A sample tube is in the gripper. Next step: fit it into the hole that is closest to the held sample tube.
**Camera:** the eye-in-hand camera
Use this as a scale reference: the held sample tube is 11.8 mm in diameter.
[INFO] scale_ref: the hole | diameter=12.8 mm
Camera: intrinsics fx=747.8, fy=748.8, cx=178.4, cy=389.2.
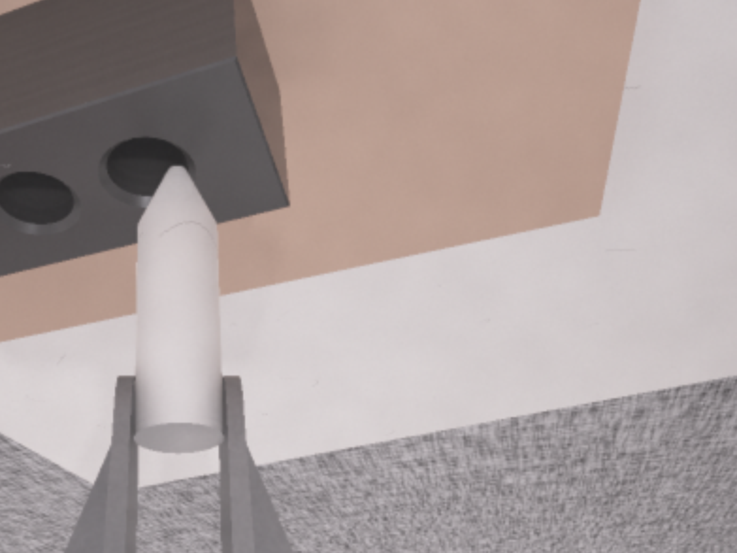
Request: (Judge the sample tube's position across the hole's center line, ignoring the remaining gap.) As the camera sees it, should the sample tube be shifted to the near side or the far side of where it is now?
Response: the far side
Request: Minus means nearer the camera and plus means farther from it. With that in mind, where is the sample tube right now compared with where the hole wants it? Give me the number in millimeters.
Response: -1 mm
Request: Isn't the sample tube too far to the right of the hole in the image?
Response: Yes
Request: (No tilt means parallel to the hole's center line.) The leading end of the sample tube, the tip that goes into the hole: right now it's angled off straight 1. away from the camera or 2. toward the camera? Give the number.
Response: 2
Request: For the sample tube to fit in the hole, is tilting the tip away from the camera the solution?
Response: Yes
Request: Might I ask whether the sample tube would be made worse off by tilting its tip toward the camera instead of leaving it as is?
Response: Yes
